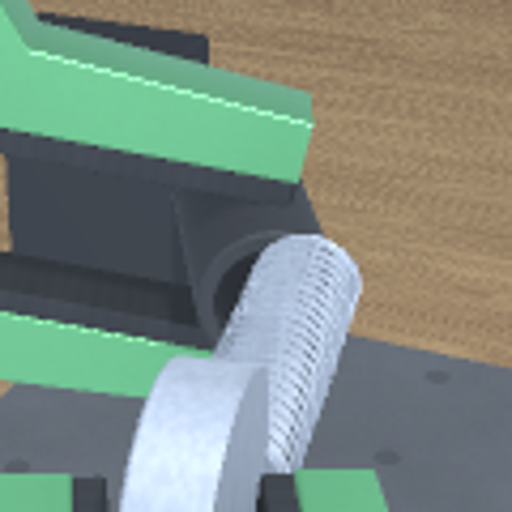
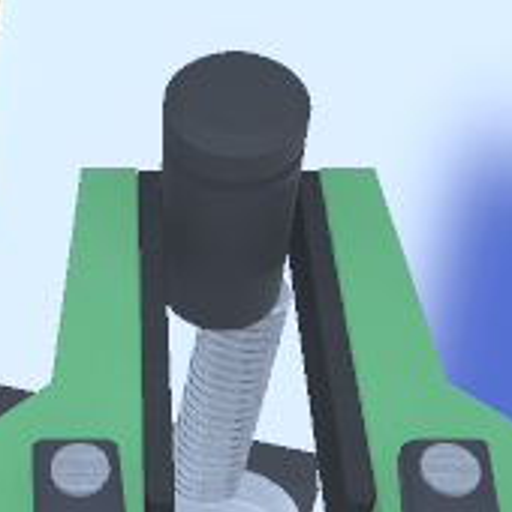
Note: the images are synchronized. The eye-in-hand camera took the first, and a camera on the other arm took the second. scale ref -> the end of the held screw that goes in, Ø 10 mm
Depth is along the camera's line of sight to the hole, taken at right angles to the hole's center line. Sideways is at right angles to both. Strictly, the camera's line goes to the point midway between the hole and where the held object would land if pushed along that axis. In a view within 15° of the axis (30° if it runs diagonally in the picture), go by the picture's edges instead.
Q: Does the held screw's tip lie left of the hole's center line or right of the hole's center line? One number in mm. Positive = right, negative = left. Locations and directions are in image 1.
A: 3.7
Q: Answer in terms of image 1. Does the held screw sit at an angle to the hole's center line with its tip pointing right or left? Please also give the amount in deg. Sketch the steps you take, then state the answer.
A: Tip at [306, 281]
30 mm back along its center line: [232, 465]
If it were straight, that would be at [363, 441]
The difference has a component of 132.5 px left
At about 13.47 px/mm, that's 132.5 / 13.47 = 9.8 mm
Its tail end leans asin(9.8 / 30) = 19° that way, so its tip points right
So: Right, 19°
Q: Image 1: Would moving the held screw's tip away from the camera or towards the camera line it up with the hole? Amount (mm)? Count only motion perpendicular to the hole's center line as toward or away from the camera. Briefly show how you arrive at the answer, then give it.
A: Image 1: tip at [306, 281], hole at [269, 302]
Image 2: tip at [250, 285], hole at [220, 282]
Let g be the gap along the axis, d the offset away from image 1's camera, and s the offset to the right in image 1
s ≈ 3.7 mm
In image 1 it looks -0.7 mm out along the axis: 0.42 g + 0.91 d - 0.03 s = -0.7
In image 2 it looks 0.0 mm out along the axis: 0.58 g - 0.32 d - 0.75 s = 0.0
Solving: g = 3.5 mm, d = -2.3 mm
So: Away, 2.3 mm
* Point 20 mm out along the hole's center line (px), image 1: [299, 400]
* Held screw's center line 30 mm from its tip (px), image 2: [205, 465]
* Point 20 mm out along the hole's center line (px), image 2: [211, 374]
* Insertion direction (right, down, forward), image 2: [-0.02, -0.60, -0.80]
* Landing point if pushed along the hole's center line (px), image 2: [253, 267]
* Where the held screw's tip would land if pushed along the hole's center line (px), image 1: [301, 266]
